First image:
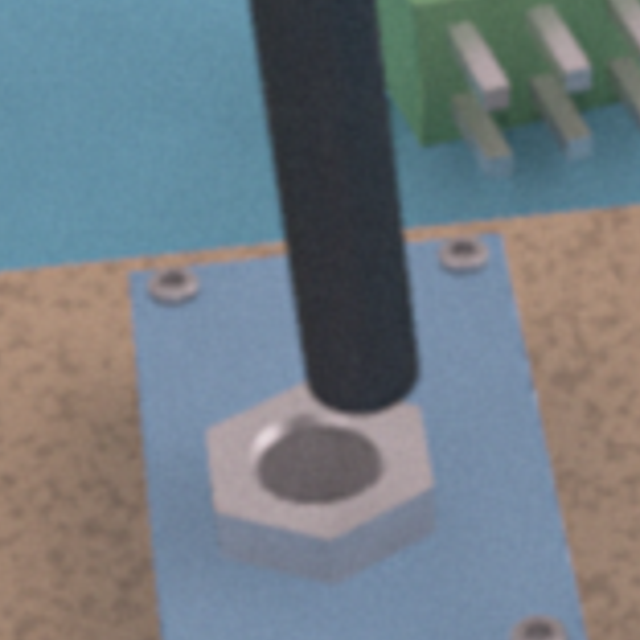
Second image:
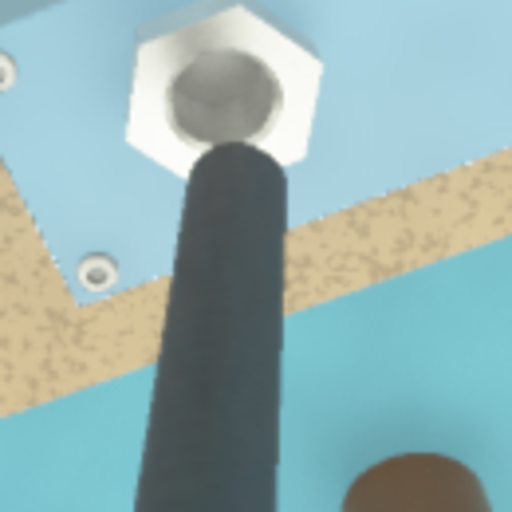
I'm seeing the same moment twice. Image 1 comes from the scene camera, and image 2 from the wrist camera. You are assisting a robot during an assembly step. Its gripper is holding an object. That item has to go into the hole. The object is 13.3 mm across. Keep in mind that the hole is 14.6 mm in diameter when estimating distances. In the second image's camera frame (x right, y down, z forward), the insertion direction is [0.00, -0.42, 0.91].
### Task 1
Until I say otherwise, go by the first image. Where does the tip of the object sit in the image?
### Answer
(362,372)
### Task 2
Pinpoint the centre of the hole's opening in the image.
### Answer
(318,458)
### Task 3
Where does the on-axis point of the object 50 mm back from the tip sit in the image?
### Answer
(319,54)
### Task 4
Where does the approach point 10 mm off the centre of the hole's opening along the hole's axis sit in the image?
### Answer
(313,392)
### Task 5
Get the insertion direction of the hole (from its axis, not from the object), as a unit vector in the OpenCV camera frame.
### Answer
[-0.01, 0.78, 0.62]
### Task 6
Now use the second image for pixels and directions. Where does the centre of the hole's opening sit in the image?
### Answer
(223,102)
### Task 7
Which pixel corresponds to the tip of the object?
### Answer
(237,186)
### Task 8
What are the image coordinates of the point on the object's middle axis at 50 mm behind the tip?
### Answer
(213,430)
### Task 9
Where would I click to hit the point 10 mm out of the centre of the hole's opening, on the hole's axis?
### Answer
(230,135)
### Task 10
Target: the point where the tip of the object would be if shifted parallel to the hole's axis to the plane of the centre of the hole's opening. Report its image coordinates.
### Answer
(227,140)
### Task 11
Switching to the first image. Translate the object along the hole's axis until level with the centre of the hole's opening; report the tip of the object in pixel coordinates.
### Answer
(369,461)
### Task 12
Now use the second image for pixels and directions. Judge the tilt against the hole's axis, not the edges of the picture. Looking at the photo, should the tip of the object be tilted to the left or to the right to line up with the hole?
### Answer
To the left.
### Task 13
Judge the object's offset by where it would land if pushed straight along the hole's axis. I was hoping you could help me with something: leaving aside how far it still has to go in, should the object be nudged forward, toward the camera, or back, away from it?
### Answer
forward
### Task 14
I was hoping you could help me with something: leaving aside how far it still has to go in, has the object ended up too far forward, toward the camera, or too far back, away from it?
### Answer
back
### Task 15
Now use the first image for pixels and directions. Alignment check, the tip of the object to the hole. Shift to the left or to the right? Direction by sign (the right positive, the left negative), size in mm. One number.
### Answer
-6
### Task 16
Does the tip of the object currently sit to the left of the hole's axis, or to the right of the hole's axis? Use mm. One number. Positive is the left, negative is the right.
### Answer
-6
